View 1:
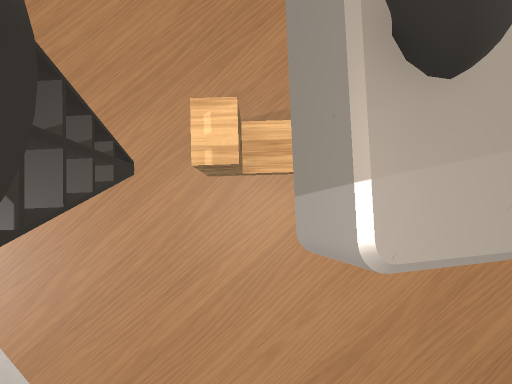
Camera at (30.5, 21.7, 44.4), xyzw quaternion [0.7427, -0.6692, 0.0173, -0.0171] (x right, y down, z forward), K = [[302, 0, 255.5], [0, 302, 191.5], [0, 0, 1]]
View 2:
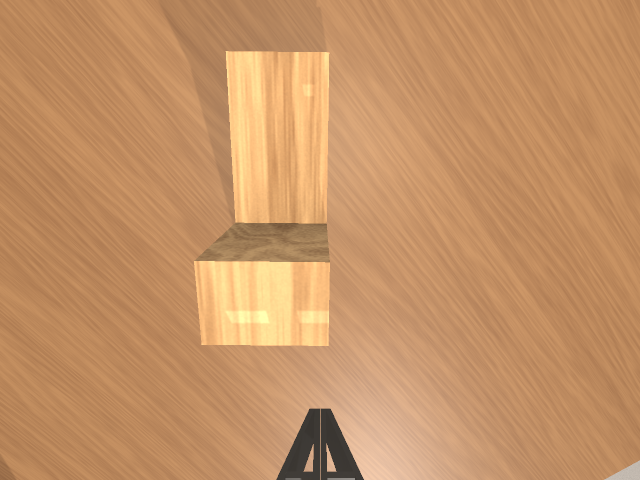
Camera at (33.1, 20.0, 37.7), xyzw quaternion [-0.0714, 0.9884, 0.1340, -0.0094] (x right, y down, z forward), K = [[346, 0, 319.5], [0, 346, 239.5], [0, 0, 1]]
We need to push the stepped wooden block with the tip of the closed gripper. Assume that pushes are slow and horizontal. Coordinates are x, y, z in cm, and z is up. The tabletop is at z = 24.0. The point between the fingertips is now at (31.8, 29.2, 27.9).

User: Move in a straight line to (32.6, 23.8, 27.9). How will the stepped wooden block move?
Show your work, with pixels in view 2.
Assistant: The push goes from (320, 423) to (320, 277).
In view 2, it goes mostly up.
The center of mass is at (278, 222). Projected to the push's height, it's at (271, 235).
The push's line passes right of the center of mass.
Pushing up, right of the center of mass, turns it counterclockwise.
Answer: It slides, and turns counterclockwise by about 10° (seen from above).
